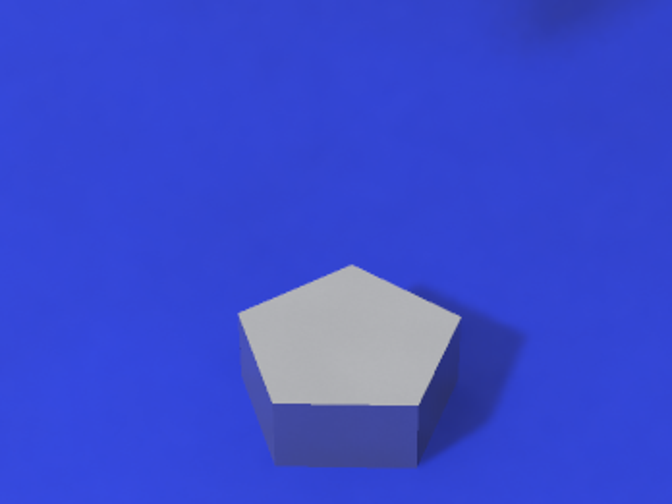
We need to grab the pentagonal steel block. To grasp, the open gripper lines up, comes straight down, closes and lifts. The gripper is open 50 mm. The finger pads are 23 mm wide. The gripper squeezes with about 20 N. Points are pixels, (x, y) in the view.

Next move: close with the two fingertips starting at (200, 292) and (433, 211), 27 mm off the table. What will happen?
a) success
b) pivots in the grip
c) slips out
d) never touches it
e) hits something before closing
d
